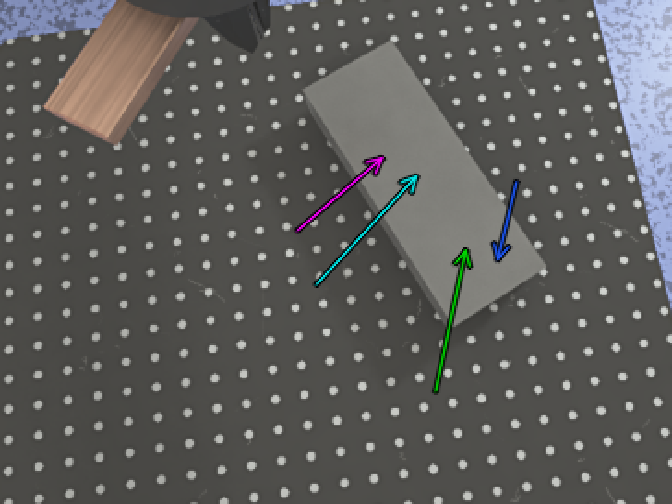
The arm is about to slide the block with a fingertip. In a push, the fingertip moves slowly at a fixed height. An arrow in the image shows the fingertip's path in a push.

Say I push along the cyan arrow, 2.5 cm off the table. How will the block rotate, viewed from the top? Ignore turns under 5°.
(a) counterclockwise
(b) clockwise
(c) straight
c
